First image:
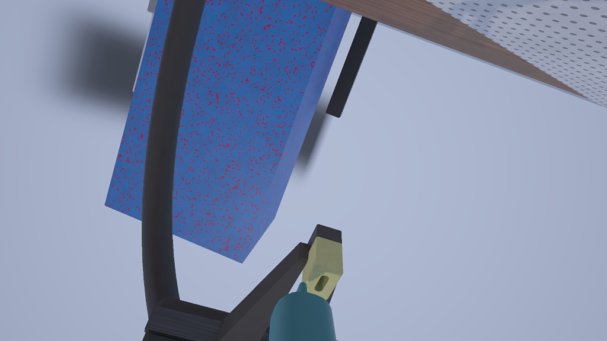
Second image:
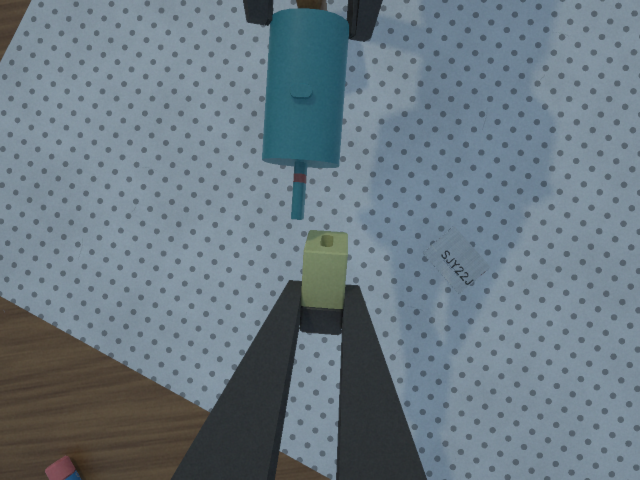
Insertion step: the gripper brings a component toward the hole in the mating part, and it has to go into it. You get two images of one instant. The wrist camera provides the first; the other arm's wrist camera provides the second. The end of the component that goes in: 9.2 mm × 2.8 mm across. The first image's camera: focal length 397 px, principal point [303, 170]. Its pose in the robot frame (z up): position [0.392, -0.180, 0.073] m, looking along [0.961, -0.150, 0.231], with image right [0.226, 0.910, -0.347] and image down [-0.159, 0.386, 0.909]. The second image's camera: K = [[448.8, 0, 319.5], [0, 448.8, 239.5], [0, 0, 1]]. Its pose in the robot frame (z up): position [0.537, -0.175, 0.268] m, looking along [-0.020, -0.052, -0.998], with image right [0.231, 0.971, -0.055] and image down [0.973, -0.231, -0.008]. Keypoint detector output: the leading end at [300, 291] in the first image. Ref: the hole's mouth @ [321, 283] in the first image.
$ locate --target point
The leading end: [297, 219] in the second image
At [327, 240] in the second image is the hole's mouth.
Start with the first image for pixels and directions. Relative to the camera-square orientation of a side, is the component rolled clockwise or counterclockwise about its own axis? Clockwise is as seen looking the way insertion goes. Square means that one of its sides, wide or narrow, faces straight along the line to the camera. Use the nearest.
Clockwise
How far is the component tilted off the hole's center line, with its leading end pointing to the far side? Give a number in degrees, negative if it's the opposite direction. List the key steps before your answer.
If it were straight, the component would be seen about 51° from end-on
It's seen about 37° from end-on
Its back end leans 51 - 37 = 14° to the near side, so its leading end points to the far side
Final answer: 14
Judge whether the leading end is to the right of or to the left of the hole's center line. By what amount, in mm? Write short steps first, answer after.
Leading end at [300, 291], hole at [321, 283]
Gap along the axis ≈ 5.7 mm
Pushed straight in, it lands at [300, 279]
Its miss has a component of 20.8 px left
Scale that way ≈ 2.57 px/mm
Offset = 20.8 / 2.57 = 8.1 mm
Final answer: 8.1 mm left
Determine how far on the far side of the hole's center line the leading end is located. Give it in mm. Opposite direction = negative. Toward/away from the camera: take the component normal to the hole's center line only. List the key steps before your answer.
The first image: leading end at [300, 291], hole at [321, 283]
The second image: leading end at [297, 219], hole at [327, 240]
Let g be the gap along the axis, d the offset away from the first image's camera, and s the offset to the right in the first image
s ≈ -8.1 mm
In the first image it looks 3.1 mm out along the axis: 0.76 g + 0.64 d + 0.02 s = 3.1
In the second image it looks 5.2 mm out along the axis: 0.94 g - 0.32 d + 0.1 s = 5.2
Solving: g = 5.8 mm, d = -1.8 mm
Final answer: -1.8
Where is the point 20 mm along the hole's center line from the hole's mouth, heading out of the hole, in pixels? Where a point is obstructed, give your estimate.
[320, 329]
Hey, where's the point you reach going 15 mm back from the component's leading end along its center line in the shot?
[301, 319]
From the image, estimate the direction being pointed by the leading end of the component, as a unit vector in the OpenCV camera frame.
[-0.03, -0.34, 0.94]
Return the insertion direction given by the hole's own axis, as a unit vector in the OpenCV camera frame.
[0.05, -0.56, 0.83]
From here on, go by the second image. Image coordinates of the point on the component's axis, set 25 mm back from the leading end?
[303, 123]
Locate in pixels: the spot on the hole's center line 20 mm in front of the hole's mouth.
[332, 167]
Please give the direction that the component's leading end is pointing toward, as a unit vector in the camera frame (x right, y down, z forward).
[-0.07, 0.99, 0.07]
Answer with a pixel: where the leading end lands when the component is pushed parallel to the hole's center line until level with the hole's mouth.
[296, 239]
